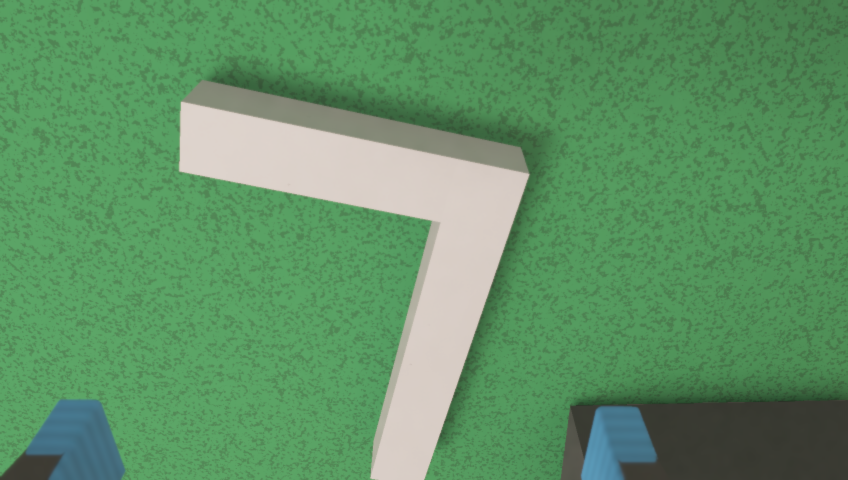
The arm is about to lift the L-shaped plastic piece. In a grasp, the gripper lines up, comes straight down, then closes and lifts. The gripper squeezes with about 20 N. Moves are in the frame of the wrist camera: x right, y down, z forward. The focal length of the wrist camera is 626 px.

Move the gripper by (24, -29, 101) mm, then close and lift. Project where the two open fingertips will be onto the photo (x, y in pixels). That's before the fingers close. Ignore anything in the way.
(349, 242) and (580, 246)

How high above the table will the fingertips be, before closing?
16 mm

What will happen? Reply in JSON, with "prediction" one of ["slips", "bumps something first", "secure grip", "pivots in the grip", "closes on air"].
{"prediction": "secure grip"}
